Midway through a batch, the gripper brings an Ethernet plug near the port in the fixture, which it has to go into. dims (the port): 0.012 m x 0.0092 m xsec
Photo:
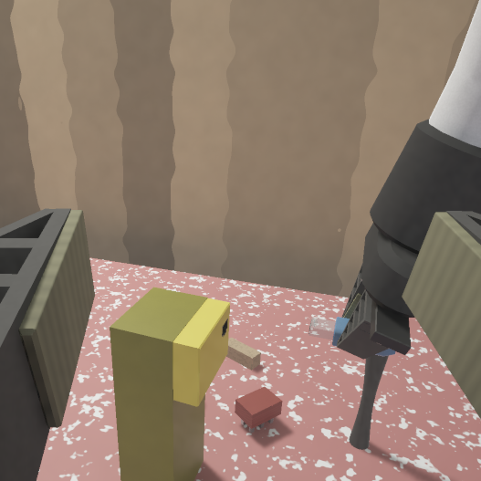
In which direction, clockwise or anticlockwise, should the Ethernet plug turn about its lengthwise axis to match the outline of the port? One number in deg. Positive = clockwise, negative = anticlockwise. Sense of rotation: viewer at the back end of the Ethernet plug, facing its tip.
6

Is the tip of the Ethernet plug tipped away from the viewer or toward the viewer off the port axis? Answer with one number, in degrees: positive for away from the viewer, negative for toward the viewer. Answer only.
0

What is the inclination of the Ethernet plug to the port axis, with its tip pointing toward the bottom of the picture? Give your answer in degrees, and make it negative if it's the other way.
0

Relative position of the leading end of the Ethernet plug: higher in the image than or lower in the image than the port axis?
higher

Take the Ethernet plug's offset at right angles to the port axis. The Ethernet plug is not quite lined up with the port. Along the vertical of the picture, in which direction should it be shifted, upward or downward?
Downward

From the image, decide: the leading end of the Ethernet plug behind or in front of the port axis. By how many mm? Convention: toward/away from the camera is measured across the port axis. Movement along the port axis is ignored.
Hard to tell from this view: somewhere between 17.0 mm in front and 4.0 mm in front. A closer look or another angle would help.
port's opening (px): (224, 327)
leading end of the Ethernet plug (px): (310, 326)
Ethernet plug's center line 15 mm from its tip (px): (334, 330)
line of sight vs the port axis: 76 degrees
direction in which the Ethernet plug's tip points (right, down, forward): [-0.92, -0.15, 0.36]
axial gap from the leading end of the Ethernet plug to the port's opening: 57.5 mm
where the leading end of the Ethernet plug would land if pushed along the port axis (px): (226, 309)
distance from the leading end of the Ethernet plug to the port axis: 14.3 mm
